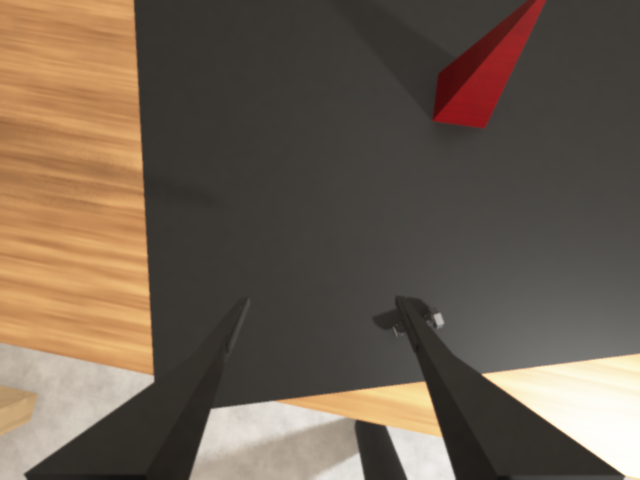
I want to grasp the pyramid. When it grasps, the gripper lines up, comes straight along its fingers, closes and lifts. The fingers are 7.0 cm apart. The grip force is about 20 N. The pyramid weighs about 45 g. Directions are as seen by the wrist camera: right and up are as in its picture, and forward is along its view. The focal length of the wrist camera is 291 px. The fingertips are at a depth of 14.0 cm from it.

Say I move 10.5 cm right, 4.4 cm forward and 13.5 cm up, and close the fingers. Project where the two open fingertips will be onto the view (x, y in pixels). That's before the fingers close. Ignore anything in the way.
[432, 72] and [544, 70]

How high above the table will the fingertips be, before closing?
4.0 cm

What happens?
It's held firmly, and lifts cleanly.

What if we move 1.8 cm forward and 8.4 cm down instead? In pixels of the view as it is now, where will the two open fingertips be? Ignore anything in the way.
[257, 446] and [386, 446]

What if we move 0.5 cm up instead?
[249, 290] and [395, 289]

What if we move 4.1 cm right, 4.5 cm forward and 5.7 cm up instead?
[330, 196] and [440, 195]
